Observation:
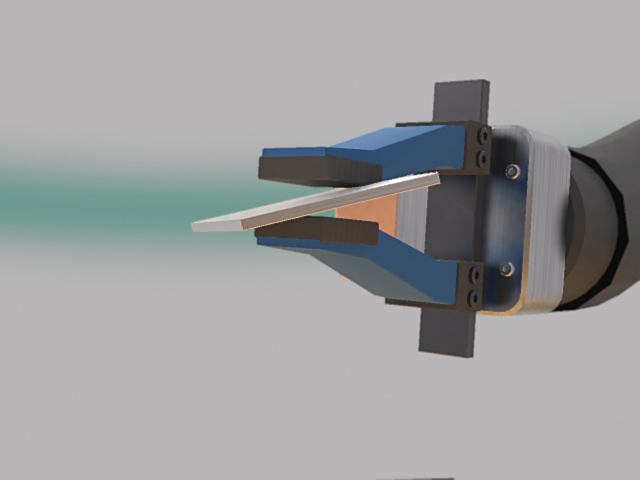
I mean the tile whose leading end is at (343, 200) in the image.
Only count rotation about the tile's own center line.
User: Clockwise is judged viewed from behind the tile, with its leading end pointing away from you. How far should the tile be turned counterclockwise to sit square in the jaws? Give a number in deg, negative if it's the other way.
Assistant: +17
